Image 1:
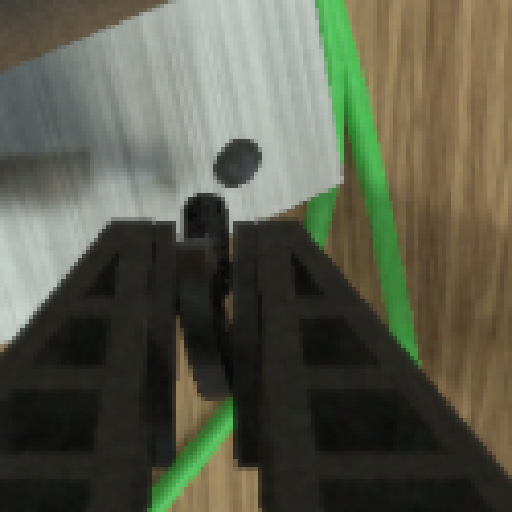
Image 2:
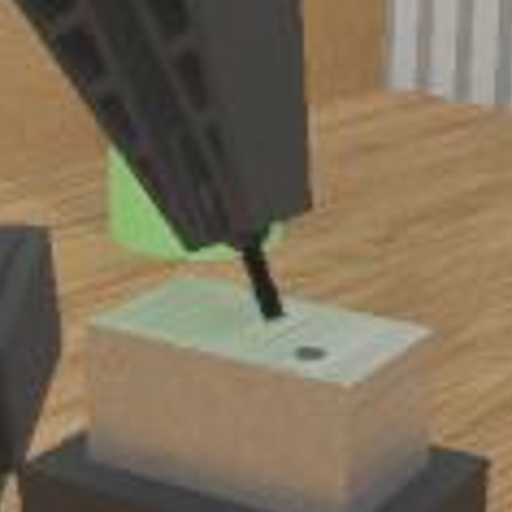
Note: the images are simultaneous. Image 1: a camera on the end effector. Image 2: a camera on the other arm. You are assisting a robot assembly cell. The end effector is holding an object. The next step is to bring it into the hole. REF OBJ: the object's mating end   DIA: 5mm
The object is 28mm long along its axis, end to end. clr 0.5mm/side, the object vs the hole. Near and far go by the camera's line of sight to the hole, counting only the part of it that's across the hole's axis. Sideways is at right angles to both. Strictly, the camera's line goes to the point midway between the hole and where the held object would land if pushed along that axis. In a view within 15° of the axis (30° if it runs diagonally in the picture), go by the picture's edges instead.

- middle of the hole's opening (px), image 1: (237, 163)
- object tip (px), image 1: (205, 210)
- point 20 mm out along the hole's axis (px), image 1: (335, 249)
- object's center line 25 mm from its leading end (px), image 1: (205, 349)
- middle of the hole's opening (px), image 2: (310, 353)
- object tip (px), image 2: (275, 320)
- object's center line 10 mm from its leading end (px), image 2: (255, 263)
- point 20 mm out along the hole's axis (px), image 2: (313, 238)
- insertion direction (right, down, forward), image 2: [-0.04, 0.96, 0.26]
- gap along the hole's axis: 0.005 m
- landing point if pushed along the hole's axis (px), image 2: (274, 346)
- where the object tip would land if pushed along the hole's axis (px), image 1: (185, 191)
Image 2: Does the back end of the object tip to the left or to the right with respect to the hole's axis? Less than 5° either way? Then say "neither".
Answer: left
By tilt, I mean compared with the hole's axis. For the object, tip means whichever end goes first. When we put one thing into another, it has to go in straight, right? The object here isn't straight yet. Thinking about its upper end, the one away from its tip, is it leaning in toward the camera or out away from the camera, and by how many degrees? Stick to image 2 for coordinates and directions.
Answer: Out away from the camera, 20 degrees.
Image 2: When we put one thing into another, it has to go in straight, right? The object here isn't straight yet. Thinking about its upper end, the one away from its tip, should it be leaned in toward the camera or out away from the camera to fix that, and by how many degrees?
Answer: In toward the camera, 20 degrees.
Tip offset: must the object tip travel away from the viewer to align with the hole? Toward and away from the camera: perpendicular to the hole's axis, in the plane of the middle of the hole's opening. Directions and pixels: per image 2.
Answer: no
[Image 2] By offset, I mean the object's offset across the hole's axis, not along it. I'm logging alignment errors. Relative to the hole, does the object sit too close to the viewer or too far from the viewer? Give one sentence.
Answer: It sits too far from the viewer.
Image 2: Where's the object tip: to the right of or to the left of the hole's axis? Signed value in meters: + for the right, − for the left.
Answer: -0.006
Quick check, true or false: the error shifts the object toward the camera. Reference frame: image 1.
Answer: True
